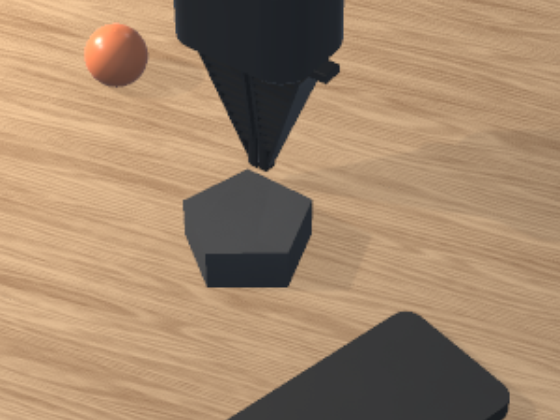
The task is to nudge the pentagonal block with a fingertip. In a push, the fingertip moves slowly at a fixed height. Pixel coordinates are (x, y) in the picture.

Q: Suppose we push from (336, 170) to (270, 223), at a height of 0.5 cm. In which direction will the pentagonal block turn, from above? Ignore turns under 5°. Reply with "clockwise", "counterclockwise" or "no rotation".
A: no rotation
